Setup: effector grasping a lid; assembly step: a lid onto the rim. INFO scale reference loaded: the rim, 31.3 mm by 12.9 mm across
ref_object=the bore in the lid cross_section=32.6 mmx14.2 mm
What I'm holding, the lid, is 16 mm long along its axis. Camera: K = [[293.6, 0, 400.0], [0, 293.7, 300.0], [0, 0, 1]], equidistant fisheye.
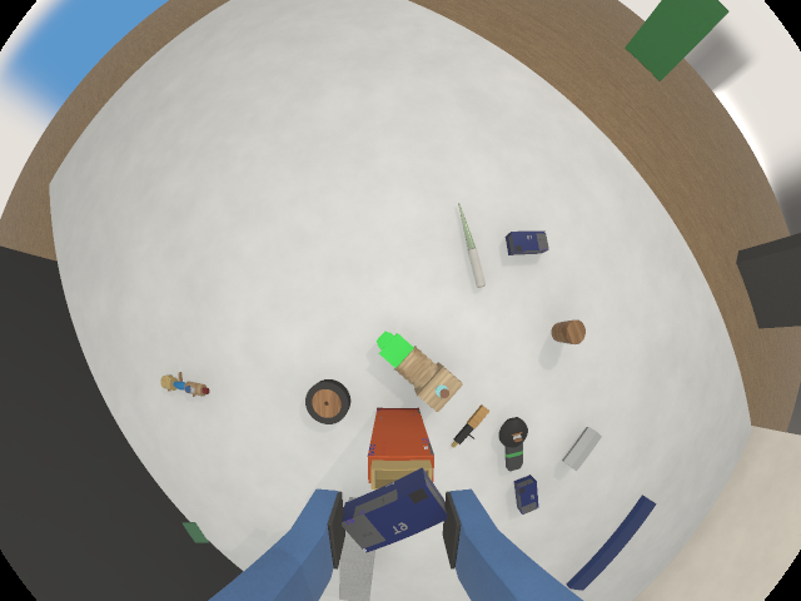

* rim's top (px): [401, 479]
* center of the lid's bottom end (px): [394, 501]
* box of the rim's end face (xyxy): [370, 468, 432, 489]
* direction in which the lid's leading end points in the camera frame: [-0.02, 0.10, 1.00]
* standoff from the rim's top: 29 mm
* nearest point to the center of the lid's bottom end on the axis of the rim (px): [403, 511]
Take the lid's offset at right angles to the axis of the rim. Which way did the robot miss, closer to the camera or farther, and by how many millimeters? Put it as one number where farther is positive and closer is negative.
-5 mm
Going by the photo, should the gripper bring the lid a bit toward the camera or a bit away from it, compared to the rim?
A bit away from the camera, 5 mm.
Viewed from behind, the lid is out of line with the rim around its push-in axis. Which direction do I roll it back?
Clockwise
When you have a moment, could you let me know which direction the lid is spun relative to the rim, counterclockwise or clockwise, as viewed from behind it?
Counterclockwise
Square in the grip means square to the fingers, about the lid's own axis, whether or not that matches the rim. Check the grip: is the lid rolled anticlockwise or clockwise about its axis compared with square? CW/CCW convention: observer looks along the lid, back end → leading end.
anticlockwise
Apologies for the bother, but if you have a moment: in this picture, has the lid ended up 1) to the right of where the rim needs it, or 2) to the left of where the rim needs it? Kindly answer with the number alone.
2
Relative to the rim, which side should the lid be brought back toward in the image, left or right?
Right
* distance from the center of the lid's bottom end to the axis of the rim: 7 mm
